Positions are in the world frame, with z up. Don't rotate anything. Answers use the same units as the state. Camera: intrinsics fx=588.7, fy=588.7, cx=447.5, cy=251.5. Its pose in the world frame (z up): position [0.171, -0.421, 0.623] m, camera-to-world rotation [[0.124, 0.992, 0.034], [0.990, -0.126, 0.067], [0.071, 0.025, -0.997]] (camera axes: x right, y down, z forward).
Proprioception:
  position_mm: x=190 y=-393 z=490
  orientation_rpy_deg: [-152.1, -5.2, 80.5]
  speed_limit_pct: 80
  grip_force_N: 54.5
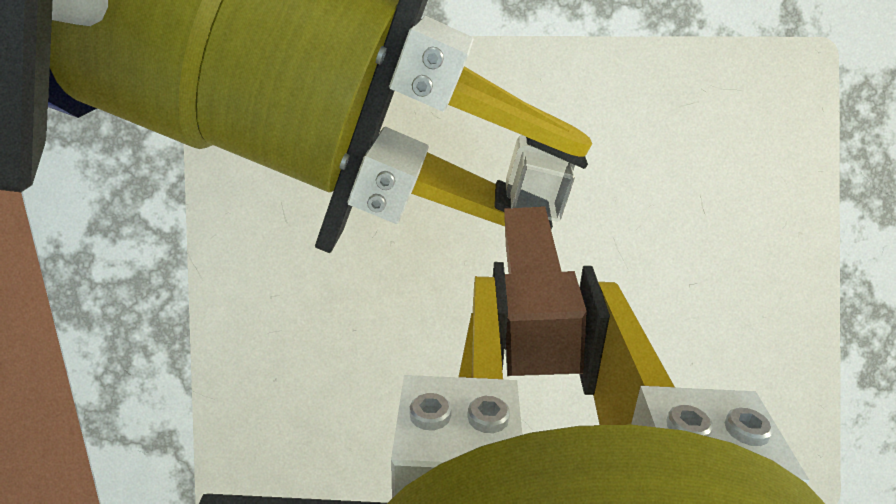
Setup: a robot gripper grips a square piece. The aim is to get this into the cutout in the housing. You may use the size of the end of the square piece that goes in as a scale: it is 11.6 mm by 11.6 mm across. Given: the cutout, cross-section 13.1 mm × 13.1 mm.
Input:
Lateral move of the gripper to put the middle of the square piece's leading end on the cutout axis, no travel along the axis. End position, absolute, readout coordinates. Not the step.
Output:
x=185 y=-388 z=494
